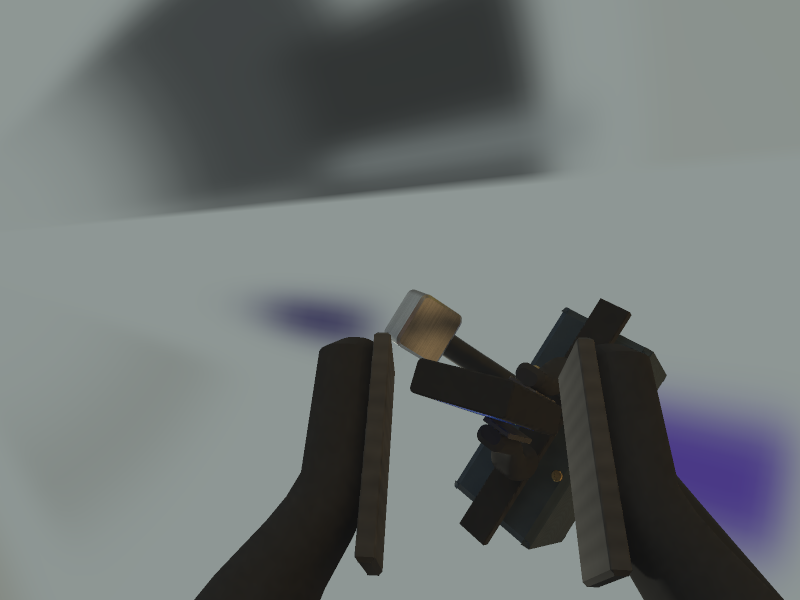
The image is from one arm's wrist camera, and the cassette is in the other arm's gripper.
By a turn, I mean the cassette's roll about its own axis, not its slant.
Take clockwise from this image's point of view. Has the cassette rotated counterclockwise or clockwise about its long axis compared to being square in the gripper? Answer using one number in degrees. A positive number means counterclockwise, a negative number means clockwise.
18
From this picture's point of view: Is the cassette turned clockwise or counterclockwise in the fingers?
Counterclockwise
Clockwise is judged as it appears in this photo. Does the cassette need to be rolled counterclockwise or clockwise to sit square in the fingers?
Clockwise
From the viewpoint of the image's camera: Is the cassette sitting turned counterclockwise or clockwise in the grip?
Counterclockwise
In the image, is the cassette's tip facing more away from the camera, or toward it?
Toward
